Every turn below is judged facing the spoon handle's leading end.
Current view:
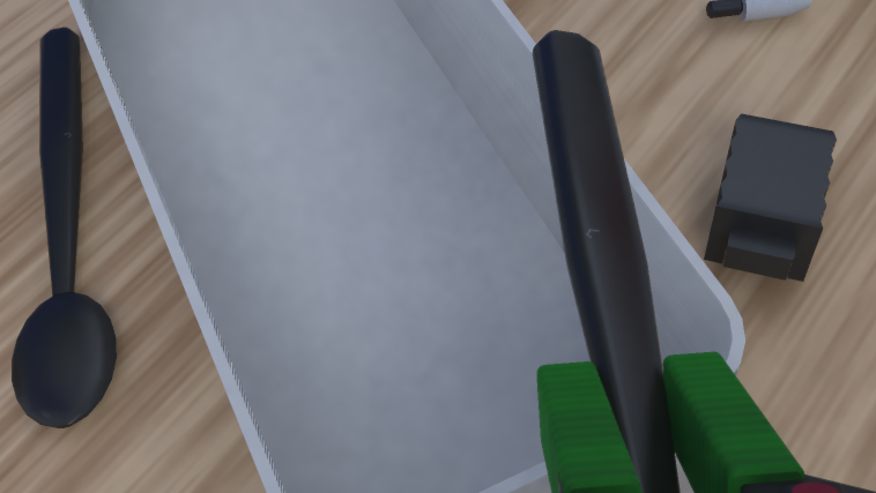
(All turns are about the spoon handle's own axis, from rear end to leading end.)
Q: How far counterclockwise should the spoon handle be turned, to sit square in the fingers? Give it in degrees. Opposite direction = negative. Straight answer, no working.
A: -16

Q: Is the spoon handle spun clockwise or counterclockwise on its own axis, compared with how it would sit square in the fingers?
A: counterclockwise
